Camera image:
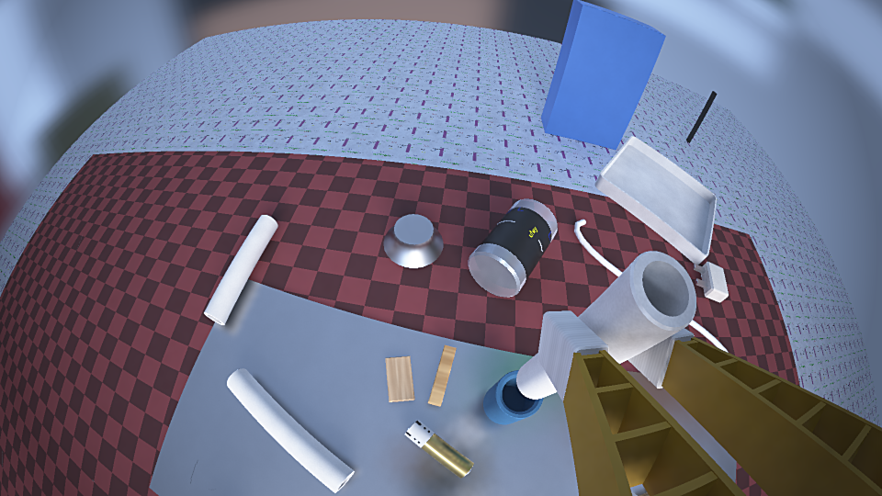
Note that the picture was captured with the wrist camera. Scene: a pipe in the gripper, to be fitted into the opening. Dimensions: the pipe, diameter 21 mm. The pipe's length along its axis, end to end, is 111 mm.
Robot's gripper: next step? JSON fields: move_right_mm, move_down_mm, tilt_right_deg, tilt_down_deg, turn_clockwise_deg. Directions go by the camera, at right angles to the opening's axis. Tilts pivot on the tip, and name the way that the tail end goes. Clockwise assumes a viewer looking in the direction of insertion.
{"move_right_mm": 3.8, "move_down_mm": 0.1, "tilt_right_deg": 3, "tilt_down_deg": -4, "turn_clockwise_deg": 0}
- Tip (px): (535, 379)
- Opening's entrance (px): (520, 393)
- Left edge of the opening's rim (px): (502, 394)
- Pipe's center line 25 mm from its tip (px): (551, 370)
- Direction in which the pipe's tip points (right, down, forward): [-0.01, 0.55, 0.84]
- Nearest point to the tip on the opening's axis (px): (542, 379)
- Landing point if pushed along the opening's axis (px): (514, 394)
